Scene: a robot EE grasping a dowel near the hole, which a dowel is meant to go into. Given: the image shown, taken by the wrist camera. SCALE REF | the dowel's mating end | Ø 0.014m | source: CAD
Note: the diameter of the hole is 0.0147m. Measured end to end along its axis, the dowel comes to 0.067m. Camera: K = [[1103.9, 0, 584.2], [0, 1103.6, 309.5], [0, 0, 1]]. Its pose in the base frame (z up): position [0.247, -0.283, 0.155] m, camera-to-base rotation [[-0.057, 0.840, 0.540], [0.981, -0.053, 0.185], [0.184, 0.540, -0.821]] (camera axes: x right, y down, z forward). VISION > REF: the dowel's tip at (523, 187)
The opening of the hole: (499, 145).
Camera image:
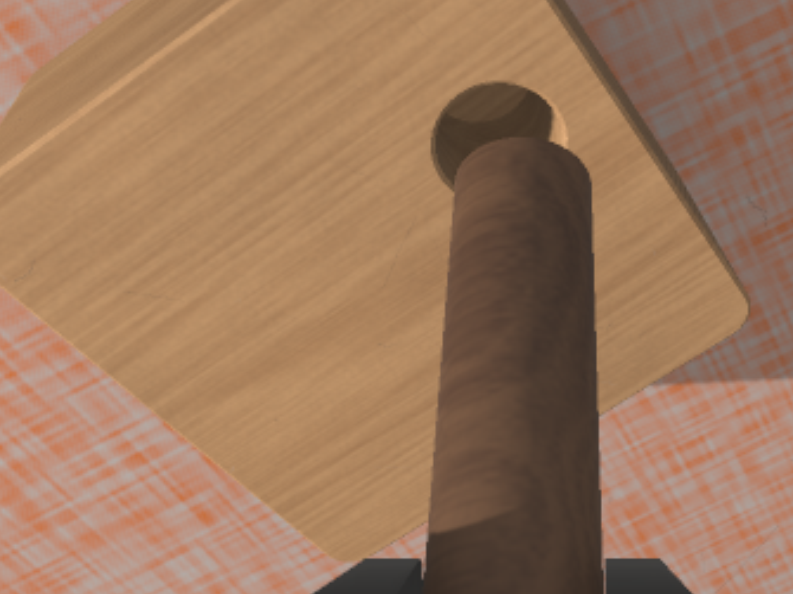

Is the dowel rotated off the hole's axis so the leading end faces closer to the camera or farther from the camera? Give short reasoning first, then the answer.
If it were straight, the dowel would be seen about 28° from end-on
It's seen about 45° from end-on
Its rear end leans 45 - 28 = 17° farther from the camera, so its leading end points closer to the camera
Answer: Closer

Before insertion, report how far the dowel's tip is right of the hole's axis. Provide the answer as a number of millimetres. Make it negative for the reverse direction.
1.1

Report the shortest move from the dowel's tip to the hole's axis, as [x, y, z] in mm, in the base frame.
[2.3, -0.5, 0.0]

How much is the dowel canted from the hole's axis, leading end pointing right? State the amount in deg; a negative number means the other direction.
13

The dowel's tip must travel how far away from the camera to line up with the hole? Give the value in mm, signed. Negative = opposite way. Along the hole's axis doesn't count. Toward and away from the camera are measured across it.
2.1

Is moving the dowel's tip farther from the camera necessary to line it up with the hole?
Yes

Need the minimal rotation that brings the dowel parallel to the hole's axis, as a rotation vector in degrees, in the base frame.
[-8, -19, 0]

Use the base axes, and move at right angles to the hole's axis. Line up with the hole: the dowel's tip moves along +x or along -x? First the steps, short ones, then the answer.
Move right ≈ -1.1 mm, along [-0.28, 0.96, 0.00]
Move farther from the camera ≈ 2.1 mm, along [0.96, 0.28, 0.00]
x: -1.1 × -0.28 + 2.1 × 0.96 = 2.3 mm
Answer: +x
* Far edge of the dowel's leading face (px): (540, 232)
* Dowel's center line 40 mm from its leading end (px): (514, 546)
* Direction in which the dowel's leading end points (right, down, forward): [-0.02, -0.78, 0.62]
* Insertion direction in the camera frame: [-0.18, -0.54, 0.82]
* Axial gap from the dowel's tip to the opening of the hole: 15.4 mm
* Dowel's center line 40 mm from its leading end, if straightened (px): (600, 436)
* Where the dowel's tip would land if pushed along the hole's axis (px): (504, 126)
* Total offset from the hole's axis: 2.4 mm
